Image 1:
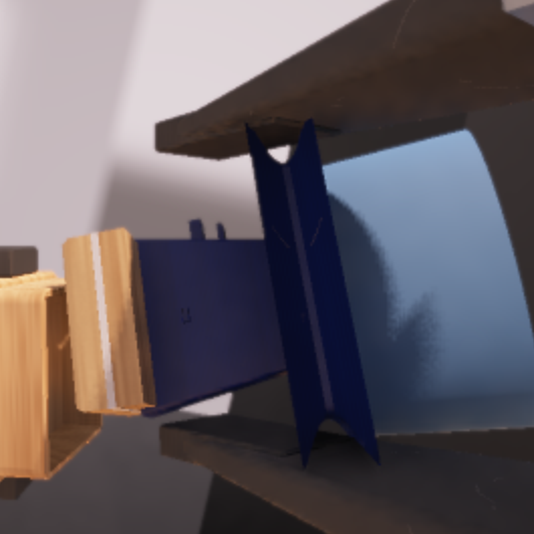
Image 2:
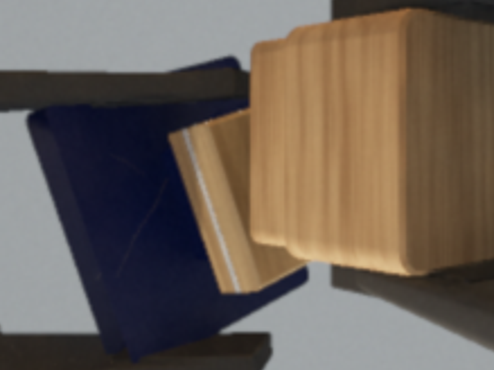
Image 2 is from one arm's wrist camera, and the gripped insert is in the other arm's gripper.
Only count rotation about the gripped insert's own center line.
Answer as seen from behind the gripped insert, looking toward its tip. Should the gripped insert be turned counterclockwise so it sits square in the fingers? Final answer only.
Yes
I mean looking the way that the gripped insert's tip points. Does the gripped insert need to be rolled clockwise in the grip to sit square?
No
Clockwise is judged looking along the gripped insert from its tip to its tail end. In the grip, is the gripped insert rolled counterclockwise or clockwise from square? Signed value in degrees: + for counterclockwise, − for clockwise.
12
